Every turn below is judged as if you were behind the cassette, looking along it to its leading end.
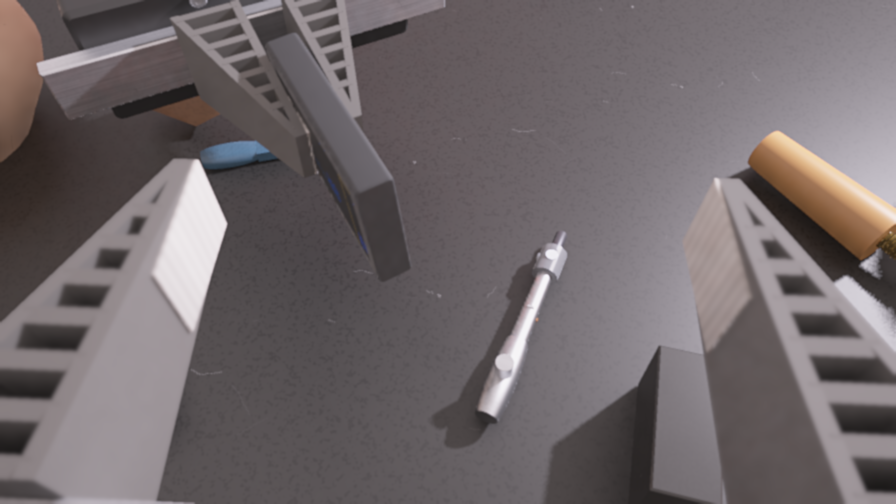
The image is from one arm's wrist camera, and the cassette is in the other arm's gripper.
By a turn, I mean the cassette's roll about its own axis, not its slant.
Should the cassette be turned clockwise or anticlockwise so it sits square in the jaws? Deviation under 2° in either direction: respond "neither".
Anticlockwise
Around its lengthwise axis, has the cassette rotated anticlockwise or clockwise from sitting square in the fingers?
Clockwise
